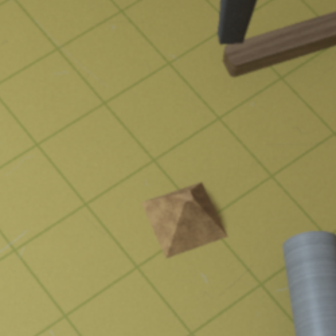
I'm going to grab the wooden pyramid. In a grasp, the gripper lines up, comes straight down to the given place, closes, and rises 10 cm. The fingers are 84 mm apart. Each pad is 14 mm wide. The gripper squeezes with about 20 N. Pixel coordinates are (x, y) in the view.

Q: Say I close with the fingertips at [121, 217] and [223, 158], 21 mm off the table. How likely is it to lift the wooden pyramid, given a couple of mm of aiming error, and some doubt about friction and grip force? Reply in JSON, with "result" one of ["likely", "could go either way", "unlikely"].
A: {"result": "could go either way"}
